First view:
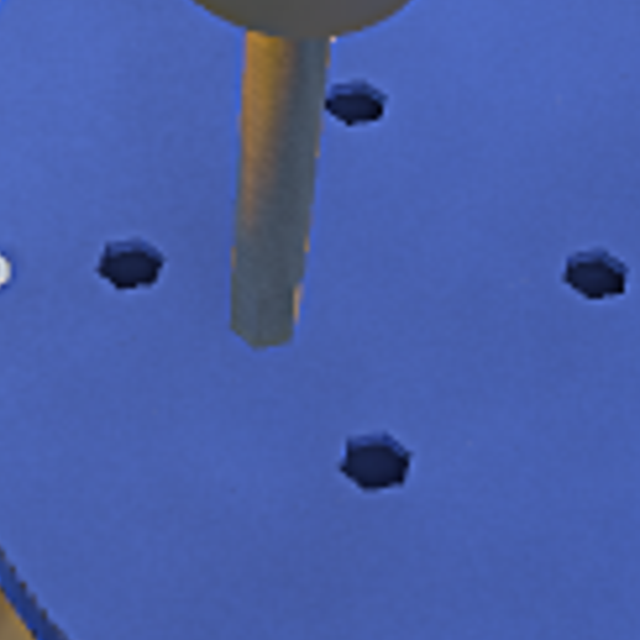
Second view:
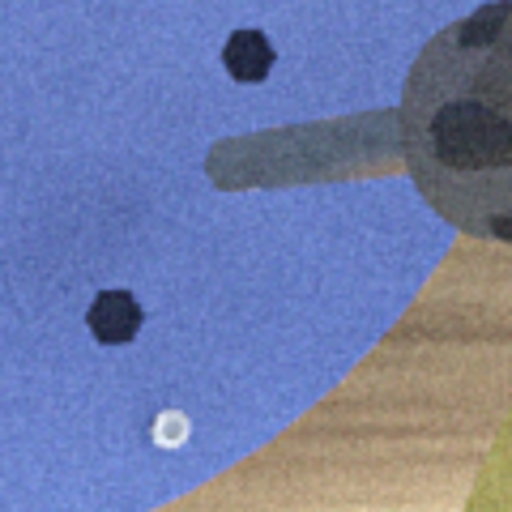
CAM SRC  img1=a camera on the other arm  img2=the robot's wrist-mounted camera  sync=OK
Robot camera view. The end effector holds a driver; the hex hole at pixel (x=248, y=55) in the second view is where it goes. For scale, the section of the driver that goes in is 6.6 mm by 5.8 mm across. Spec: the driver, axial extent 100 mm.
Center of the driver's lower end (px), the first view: (264, 322)
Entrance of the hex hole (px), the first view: (375, 461)
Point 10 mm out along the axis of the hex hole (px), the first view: (381, 397)
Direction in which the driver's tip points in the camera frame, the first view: [-0.15, 0.61, 0.78]
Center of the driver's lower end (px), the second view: (228, 165)
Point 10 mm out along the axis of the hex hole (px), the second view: (278, 51)
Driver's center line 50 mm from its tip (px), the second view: (472, 130)
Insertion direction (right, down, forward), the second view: [-0.44, 0.01, 0.90]
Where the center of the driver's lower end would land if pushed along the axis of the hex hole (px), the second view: (202, 165)
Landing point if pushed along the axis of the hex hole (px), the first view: (262, 382)

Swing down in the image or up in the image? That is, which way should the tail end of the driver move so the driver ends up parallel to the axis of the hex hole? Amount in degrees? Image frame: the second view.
Down, 3°

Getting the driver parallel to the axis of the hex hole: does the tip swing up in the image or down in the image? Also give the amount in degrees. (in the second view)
Up, 3°

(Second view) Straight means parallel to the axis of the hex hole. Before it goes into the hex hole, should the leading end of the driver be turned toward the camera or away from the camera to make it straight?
away

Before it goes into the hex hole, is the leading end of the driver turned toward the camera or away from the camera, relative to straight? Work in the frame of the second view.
toward

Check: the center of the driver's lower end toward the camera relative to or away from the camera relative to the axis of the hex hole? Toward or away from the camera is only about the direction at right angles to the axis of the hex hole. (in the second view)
Toward

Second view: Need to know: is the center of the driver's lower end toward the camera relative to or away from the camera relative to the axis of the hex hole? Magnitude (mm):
Toward, 7 mm

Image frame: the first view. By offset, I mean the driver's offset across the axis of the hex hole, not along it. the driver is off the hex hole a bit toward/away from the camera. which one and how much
away, 8 mm

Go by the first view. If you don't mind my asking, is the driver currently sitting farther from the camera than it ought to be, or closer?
farther
